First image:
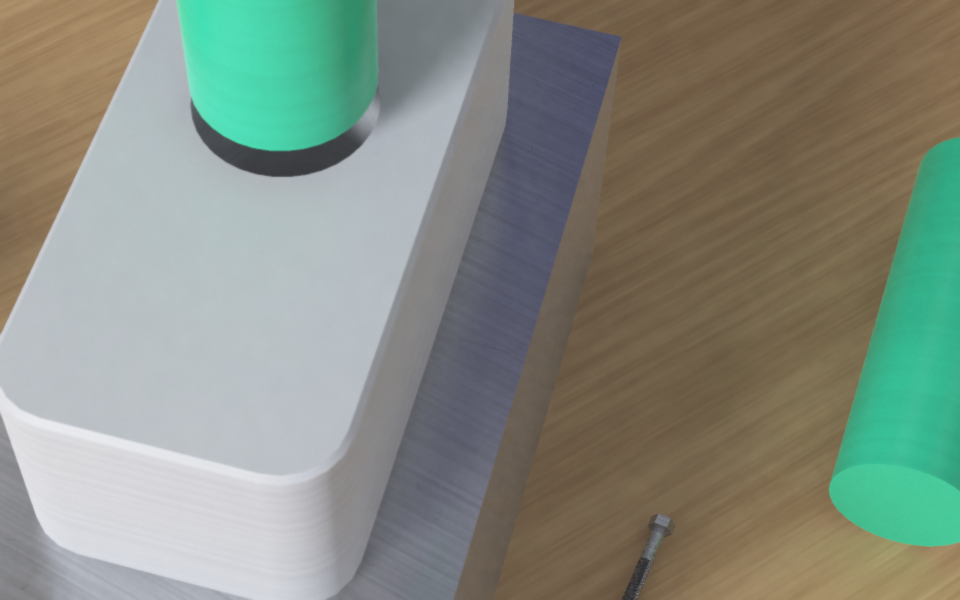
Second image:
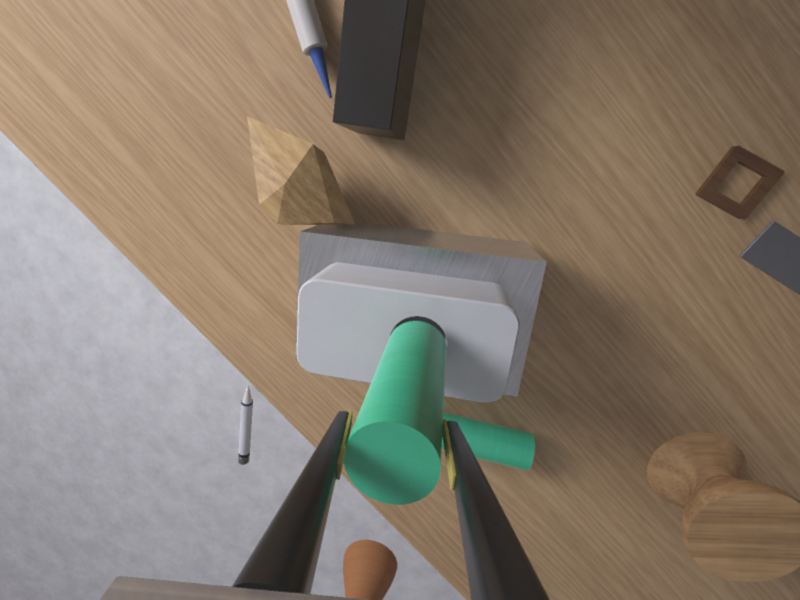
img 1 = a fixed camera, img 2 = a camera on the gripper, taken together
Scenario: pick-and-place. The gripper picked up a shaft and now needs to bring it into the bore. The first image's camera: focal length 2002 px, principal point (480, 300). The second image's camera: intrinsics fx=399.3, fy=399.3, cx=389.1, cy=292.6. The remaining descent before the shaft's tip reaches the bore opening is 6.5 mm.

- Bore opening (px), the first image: (285, 101)
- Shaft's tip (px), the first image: (283, 75)
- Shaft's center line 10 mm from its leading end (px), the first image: (280, 34)
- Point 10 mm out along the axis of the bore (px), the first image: (282, 61)
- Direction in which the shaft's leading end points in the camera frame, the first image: [-0.03, 0.55, 0.84]
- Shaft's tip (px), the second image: (416, 348)
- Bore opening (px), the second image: (418, 343)
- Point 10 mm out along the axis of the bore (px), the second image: (416, 351)
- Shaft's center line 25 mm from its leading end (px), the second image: (411, 371)
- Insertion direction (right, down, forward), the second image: [0.16, -0.28, 0.95]
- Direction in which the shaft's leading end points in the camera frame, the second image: [0.16, -0.28, 0.95]
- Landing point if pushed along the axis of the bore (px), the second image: (418, 343)
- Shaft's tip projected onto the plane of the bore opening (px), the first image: (285, 101)
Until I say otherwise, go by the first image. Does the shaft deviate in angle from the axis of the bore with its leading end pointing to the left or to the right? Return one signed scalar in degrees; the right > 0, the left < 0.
0.0
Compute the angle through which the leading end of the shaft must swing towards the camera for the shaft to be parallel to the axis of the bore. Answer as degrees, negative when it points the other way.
0.0
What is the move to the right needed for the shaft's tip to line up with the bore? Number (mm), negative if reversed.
0.0
